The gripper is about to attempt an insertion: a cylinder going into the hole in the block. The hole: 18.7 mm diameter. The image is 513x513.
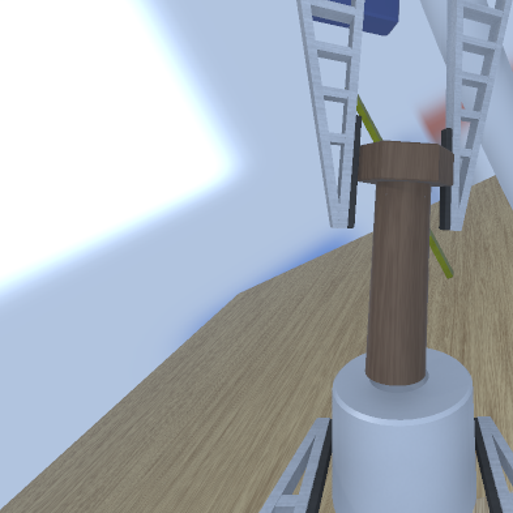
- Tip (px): [395, 371]
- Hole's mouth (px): [399, 375]
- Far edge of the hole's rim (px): [398, 360]
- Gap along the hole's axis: 0.0052 m
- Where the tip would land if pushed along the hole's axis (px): [395, 390]
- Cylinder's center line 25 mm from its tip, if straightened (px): [393, 282]
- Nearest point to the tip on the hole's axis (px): [398, 357]
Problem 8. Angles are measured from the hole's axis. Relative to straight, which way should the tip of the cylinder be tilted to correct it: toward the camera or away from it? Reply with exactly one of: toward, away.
away
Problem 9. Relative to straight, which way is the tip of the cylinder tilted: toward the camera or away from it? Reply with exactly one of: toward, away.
toward
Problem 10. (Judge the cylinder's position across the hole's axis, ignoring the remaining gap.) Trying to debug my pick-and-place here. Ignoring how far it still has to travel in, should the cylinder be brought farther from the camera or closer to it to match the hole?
Farther
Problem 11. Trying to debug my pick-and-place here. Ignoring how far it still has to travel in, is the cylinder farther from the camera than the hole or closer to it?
Closer
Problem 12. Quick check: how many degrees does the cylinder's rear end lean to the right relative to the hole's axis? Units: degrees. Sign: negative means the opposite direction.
4
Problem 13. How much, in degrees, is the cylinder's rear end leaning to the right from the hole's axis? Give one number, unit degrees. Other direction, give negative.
4
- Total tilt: 6°
